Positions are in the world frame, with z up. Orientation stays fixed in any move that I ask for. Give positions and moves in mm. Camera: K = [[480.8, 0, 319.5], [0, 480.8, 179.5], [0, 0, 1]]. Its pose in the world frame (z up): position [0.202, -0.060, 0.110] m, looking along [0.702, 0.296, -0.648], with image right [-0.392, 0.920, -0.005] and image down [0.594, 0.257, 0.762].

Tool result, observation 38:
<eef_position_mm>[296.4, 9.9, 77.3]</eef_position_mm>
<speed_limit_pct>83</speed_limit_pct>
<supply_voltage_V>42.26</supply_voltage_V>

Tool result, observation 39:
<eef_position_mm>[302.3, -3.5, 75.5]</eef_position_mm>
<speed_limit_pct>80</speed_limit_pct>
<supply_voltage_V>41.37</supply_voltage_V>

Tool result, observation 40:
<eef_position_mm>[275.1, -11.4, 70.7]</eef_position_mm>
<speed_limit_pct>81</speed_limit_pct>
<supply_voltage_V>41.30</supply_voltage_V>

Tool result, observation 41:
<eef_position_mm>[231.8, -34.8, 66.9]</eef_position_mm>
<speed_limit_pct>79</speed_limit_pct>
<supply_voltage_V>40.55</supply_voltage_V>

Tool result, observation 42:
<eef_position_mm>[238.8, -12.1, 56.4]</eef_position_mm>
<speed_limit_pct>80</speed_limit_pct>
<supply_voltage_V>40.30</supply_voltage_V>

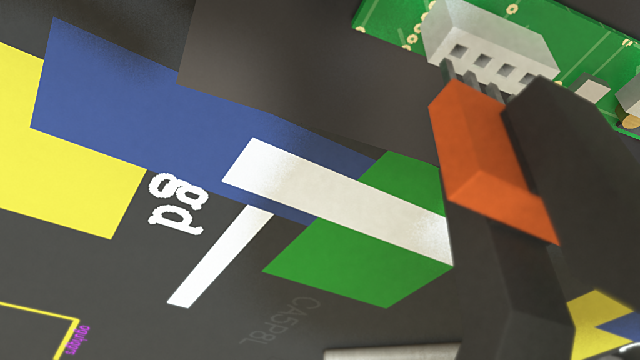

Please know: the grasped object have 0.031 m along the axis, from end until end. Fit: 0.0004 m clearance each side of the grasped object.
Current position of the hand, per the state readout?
[238.8, -12.1, 56.4]

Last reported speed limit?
80%

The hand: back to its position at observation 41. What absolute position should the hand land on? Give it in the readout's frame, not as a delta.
[231.8, -34.8, 66.9]
